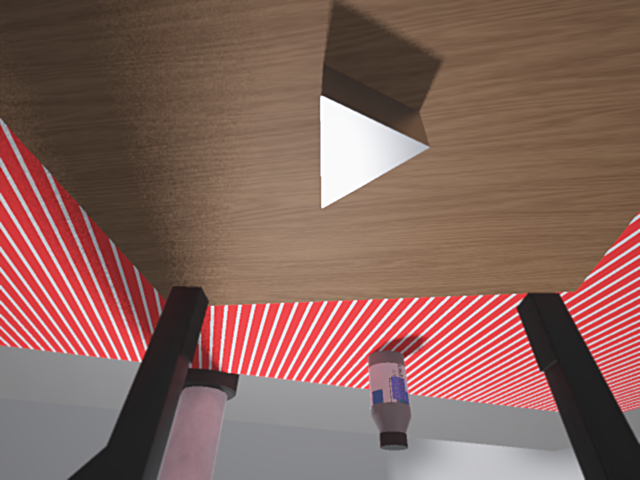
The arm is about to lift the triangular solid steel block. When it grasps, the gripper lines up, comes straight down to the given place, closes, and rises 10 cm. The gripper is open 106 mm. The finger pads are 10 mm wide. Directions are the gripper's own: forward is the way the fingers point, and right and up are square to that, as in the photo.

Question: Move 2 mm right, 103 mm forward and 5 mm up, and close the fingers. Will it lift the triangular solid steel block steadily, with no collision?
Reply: Yes
